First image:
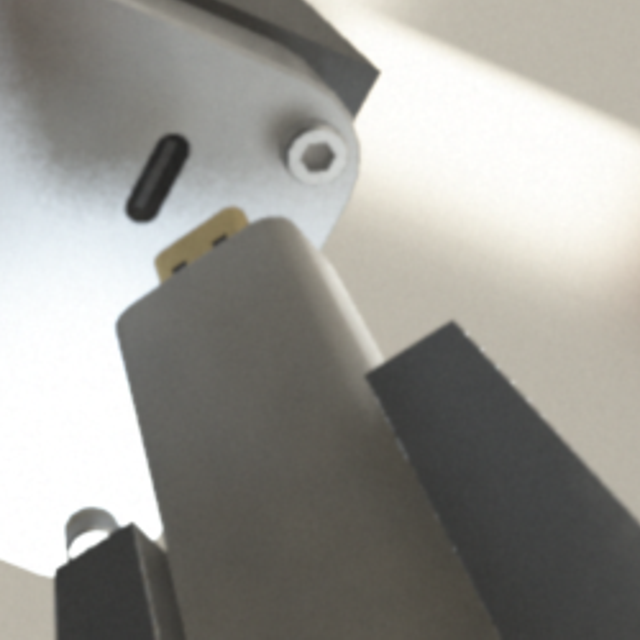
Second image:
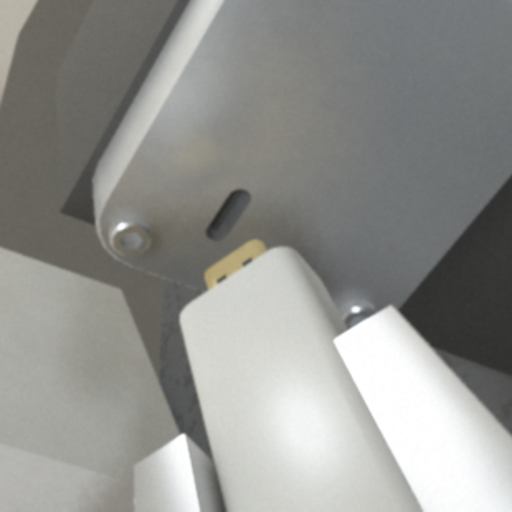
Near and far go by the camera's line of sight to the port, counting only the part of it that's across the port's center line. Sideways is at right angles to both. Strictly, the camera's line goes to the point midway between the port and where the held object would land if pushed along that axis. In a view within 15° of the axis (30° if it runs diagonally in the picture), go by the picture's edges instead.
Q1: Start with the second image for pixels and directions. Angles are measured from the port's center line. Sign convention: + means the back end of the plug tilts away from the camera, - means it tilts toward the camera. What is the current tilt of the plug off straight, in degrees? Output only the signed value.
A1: -6

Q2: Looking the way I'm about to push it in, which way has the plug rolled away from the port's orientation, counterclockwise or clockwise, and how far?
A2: Clockwise, 26°.

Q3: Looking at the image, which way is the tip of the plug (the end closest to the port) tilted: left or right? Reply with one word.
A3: left

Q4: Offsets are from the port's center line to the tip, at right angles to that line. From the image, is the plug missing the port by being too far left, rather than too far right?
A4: Yes

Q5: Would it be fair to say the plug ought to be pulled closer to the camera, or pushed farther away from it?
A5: pushed

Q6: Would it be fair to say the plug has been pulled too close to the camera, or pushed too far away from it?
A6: pulled
